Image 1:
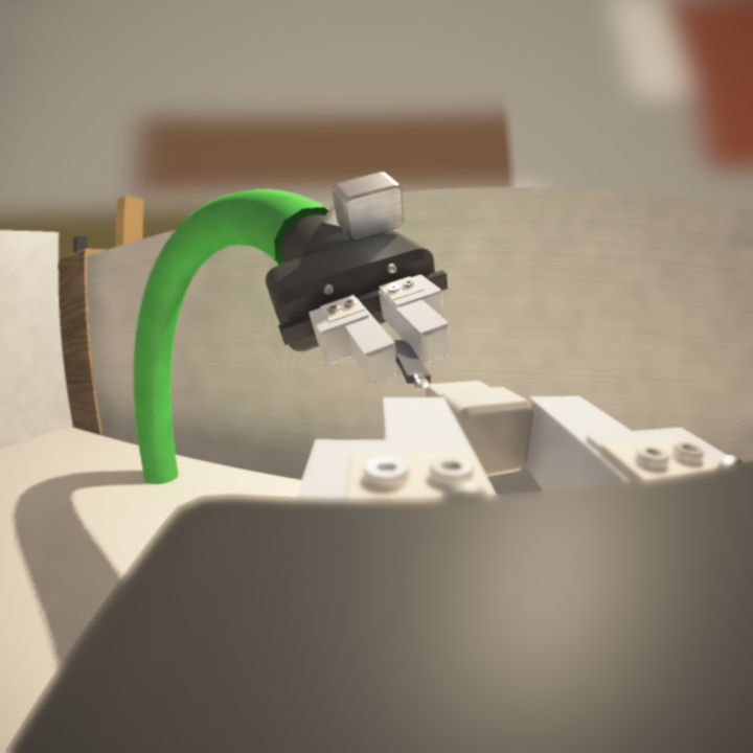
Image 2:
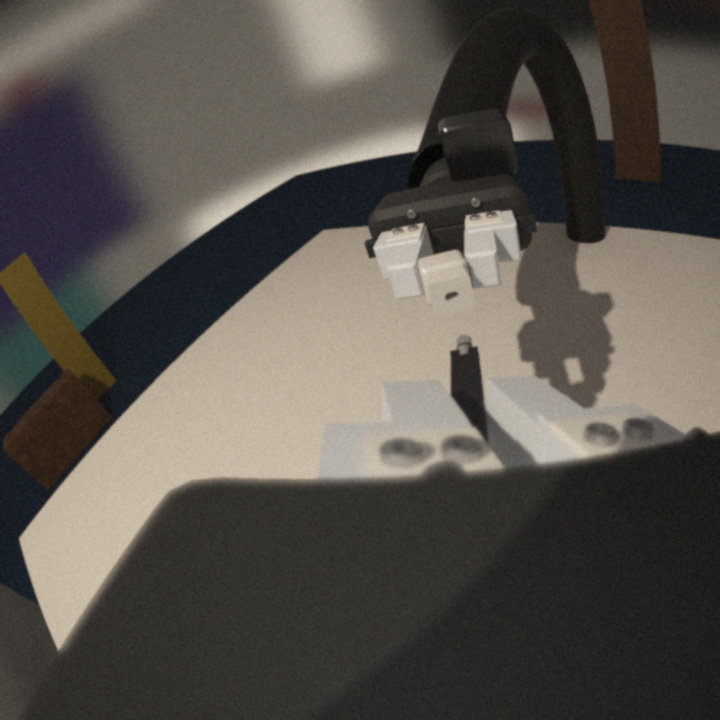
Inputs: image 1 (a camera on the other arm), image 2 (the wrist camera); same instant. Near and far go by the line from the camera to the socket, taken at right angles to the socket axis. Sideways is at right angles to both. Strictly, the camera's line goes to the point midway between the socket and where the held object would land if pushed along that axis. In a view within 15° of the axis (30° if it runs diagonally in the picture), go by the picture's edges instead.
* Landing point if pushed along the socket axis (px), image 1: [455, 414]
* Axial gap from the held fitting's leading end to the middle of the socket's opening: 24.7 mm
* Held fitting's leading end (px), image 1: [424, 389]
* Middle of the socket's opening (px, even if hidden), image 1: [453, 408]
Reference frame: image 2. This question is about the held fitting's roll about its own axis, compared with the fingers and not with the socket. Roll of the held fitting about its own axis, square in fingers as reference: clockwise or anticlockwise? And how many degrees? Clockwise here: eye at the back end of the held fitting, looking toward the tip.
Anticlockwise, 18 degrees
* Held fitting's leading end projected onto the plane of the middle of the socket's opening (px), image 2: [450, 301]
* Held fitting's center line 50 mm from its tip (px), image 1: [401, 348]
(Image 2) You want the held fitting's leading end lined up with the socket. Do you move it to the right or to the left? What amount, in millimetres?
Right, 1.1 mm
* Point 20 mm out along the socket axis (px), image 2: [462, 324]
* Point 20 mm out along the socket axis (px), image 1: [427, 388]
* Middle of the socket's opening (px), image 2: [452, 296]
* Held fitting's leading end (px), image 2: [463, 336]
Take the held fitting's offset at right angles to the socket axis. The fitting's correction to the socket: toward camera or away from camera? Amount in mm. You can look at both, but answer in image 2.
Toward camera, 1.6 mm.
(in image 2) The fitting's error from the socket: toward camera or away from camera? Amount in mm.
Away from camera, 1.6 mm.
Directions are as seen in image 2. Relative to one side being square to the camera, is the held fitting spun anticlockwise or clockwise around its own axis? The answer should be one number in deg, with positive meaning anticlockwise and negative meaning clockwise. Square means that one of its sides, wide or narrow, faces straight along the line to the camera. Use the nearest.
+7
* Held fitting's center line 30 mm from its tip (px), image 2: [467, 396]
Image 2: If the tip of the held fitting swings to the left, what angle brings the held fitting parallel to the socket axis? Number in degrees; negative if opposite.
+7
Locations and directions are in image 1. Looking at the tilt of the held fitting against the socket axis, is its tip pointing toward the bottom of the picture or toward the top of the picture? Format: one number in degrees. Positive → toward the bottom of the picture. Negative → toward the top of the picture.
+9
